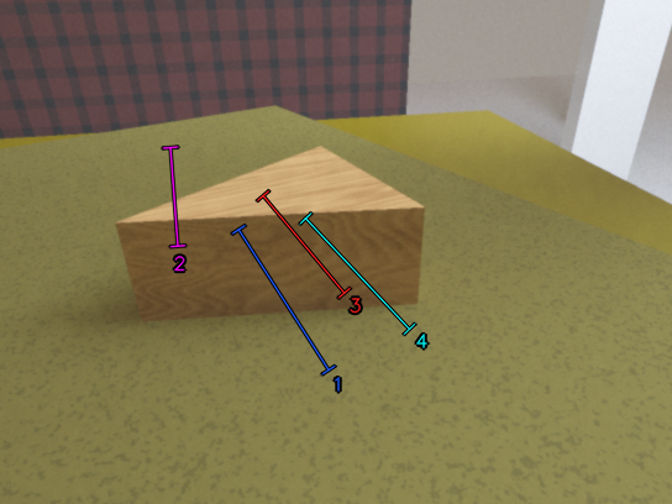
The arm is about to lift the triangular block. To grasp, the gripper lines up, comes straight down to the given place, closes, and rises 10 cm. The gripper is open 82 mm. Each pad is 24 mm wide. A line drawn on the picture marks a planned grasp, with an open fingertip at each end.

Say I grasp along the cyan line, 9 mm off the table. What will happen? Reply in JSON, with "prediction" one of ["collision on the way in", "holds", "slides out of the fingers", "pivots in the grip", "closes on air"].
{"prediction": "collision on the way in"}
